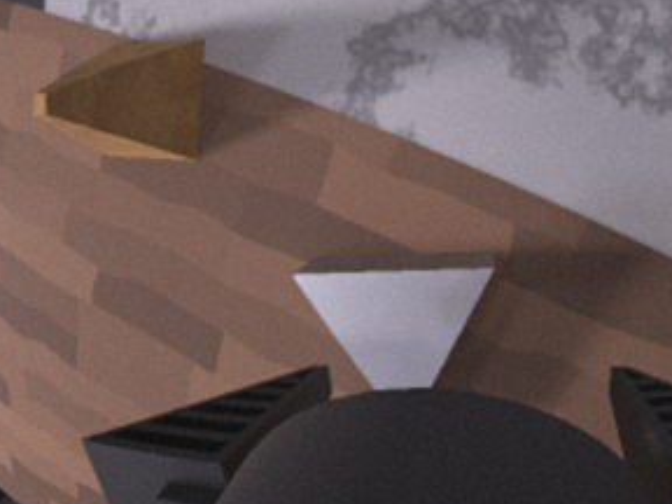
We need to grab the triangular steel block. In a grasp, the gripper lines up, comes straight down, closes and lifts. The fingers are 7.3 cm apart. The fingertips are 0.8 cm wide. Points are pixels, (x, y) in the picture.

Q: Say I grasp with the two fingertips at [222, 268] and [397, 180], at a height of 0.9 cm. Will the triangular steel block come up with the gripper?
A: No.
